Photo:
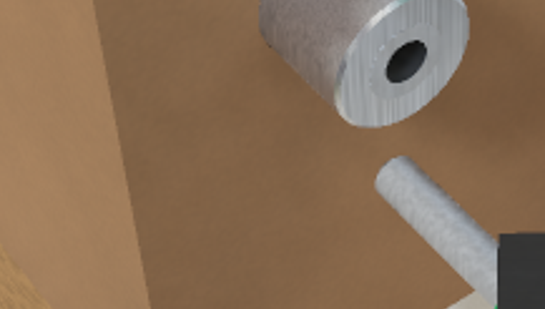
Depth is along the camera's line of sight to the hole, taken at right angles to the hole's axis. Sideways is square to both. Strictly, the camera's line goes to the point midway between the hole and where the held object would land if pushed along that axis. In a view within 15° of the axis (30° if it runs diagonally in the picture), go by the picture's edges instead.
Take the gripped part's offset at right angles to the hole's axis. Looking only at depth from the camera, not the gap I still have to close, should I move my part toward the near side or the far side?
Toward the far side.
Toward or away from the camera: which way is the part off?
Toward the camera
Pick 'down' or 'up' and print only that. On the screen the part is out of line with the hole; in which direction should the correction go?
up
